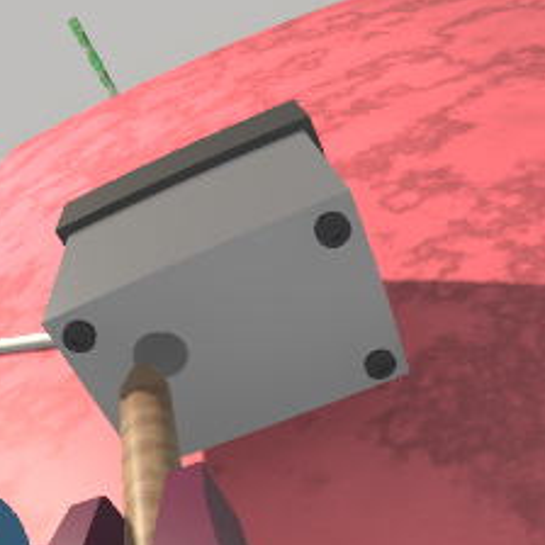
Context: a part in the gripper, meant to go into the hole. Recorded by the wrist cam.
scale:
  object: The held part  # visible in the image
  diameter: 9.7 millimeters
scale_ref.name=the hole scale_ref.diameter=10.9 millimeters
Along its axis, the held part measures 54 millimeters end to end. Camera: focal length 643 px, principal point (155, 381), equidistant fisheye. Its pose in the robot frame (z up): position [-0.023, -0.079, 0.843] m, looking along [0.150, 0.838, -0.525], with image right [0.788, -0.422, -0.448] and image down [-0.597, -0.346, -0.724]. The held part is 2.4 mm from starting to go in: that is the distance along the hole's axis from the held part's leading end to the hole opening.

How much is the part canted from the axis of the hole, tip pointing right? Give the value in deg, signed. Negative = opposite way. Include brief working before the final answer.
Tip at (143, 376)
30 mm back along its center line: (153, 483)
If it were straight, that would be at (138, 488)
The difference has a component of 14.6 px right
At about 6.37 px/mm, that's 14.6 / 6.37 = 2.3 mm
Its tail end leans asin(2.3 / 30) = 4° that way, so its tip points left
=> -4
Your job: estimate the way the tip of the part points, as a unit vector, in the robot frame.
[0.41, 0.91, 0.00]
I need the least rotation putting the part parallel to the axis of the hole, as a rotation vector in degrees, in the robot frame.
[0, 0, -5]
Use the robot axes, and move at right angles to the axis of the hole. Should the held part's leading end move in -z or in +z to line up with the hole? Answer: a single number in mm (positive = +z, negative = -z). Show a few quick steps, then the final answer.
Move right ≈ 3.1 mm, along [0.77, -0.43, -0.47]
Move away from the camera ≈ -3.5 mm, along [-0.41, 0.23, -0.88]
z: 3.1 × -0.47 + -3.5 × -0.88 = 1.6 mm
=> 1.6
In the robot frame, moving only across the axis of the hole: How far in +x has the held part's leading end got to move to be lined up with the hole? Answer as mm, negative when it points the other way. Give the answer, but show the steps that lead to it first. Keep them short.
Move right ≈ 3.1 mm, along [0.77, -0.43, -0.47]
Move away from the camera ≈ -3.5 mm, along [-0.41, 0.23, -0.88]
x: 3.1 × 0.77 + -3.5 × -0.41 = 3.8 mm
=> 3.8
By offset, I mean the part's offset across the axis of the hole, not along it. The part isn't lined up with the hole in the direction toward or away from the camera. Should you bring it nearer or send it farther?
Nearer
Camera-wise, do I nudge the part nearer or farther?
nearer
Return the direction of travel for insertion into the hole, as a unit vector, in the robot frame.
[0.48, 0.87, 0.00]
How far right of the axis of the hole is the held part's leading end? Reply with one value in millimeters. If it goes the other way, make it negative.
-3.1
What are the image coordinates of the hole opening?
(160, 355)
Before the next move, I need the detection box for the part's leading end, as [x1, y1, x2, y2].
[128, 363, 159, 389]
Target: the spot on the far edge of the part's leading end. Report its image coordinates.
(143, 389)
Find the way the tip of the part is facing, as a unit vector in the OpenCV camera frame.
[-0.06, -0.56, 0.83]
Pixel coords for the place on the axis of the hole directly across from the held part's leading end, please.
(160, 362)
